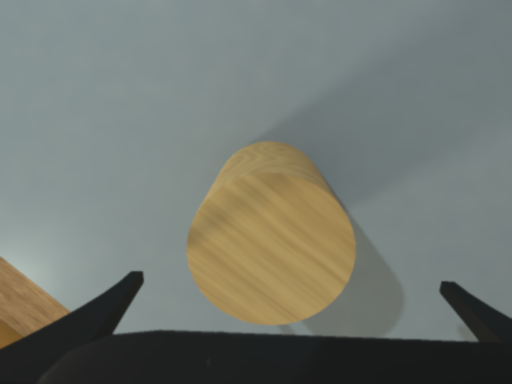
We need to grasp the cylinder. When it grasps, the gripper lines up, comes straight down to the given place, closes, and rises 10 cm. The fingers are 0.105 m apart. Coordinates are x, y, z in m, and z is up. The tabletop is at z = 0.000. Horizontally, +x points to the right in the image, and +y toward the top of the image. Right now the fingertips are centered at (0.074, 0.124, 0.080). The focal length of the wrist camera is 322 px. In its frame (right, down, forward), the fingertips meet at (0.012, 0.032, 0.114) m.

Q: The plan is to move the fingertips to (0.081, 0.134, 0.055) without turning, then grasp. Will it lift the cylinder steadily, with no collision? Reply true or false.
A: true
